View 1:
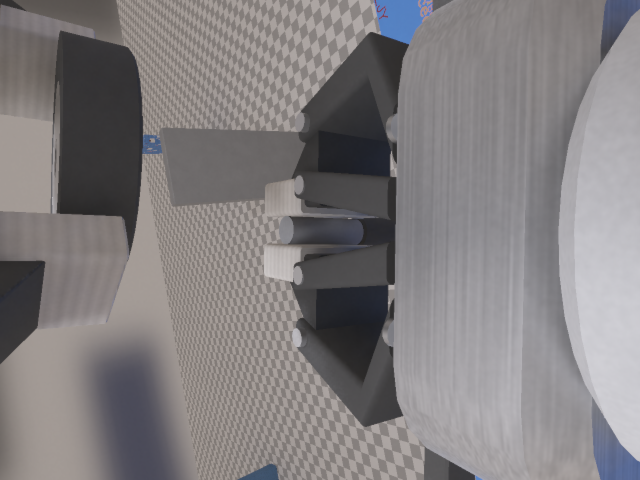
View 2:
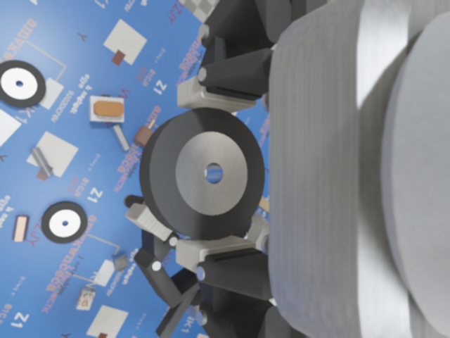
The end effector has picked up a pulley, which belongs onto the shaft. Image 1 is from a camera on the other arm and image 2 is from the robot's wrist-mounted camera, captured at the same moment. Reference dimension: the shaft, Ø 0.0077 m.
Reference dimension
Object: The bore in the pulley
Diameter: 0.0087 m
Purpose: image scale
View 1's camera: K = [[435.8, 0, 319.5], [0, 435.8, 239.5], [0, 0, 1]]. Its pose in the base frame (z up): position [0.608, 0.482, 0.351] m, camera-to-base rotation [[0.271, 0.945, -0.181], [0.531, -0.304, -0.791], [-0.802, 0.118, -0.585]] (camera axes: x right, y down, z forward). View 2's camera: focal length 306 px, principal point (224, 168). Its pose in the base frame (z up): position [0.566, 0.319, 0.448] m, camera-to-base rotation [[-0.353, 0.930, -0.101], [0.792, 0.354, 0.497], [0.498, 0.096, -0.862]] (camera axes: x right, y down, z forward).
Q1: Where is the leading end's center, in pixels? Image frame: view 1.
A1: (119, 165)
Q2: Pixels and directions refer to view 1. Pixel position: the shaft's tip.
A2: (286, 230)
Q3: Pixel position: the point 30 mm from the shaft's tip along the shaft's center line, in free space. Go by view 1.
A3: (174, 226)
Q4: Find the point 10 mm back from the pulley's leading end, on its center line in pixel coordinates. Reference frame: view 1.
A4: (72, 160)
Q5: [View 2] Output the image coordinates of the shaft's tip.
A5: (163, 209)
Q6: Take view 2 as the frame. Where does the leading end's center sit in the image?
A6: (198, 174)
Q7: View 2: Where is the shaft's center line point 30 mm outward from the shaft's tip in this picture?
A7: (189, 215)
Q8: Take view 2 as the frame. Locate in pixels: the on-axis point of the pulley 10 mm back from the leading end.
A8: (210, 173)
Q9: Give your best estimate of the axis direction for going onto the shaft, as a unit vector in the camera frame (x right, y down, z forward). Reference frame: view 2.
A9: [-0.56, 0.01, 0.83]
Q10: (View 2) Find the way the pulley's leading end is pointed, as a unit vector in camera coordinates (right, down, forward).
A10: [-0.54, 0.04, 0.84]
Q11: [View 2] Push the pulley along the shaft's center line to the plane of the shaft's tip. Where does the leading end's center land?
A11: (163, 174)
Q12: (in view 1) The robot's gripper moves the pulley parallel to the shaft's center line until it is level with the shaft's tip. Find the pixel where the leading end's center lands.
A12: (265, 180)
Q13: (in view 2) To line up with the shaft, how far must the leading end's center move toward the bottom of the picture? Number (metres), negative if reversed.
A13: 0.019
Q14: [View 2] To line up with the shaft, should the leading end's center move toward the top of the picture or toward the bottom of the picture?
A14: Down
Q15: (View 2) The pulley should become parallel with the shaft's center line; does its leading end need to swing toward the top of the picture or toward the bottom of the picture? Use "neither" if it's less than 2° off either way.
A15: neither
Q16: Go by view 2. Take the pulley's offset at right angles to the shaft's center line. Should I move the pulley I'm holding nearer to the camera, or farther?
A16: I should move it farther.
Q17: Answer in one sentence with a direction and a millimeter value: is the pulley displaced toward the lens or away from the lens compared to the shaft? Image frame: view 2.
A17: It is displaced 3 mm toward the lens.
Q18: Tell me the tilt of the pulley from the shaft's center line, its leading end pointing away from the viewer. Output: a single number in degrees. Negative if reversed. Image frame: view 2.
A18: 2
